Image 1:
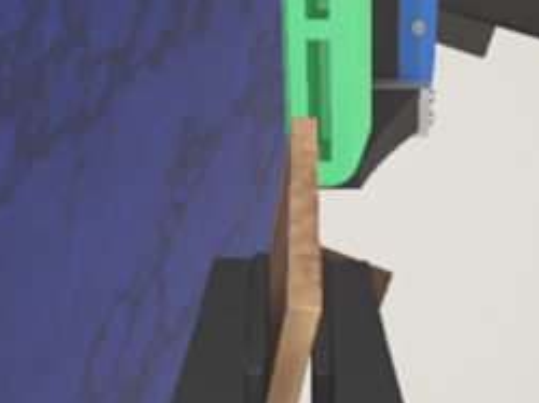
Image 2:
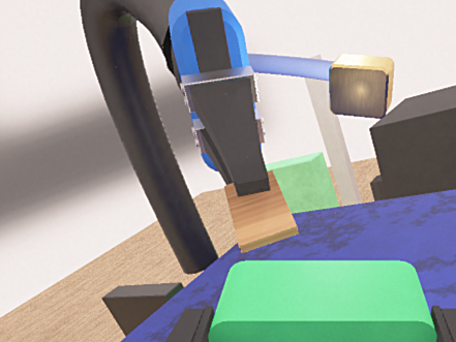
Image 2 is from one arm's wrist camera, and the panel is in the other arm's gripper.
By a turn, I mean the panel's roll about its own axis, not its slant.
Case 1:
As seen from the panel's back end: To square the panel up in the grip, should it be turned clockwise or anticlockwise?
anticlockwise
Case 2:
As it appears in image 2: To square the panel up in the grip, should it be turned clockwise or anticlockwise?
clockwise
